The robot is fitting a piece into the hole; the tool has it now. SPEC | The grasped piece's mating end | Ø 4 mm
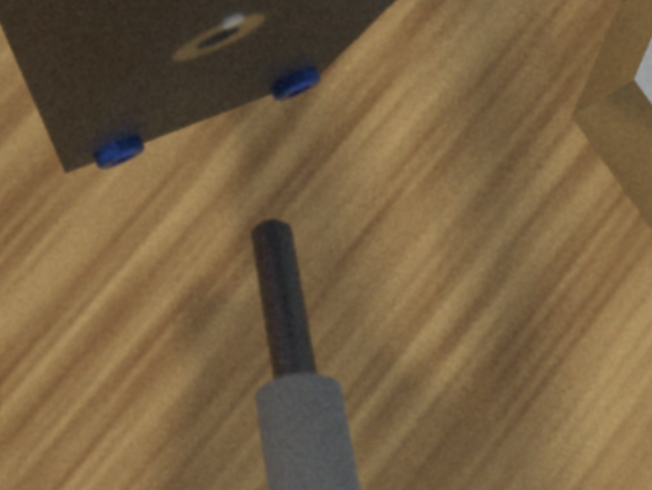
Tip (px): (270, 227)
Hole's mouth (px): (217, 37)
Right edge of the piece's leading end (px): (284, 223)
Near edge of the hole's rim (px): (216, 32)
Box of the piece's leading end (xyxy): [256, 219, 285, 234]
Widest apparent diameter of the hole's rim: 49 px
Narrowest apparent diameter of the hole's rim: 10 px
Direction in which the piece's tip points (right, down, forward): [-0.03, -0.79, 0.61]
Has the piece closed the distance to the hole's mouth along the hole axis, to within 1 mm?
No
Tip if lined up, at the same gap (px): (297, 207)
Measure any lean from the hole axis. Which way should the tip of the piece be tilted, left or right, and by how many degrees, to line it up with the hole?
Left, 13 degrees
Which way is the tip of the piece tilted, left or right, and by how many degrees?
Right, 13 degrees
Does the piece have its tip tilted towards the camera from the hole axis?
No
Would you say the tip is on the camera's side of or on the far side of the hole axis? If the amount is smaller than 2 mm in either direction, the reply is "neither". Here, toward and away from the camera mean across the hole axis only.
Far side
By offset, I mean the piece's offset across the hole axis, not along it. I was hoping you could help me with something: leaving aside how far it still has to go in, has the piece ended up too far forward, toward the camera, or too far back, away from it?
back
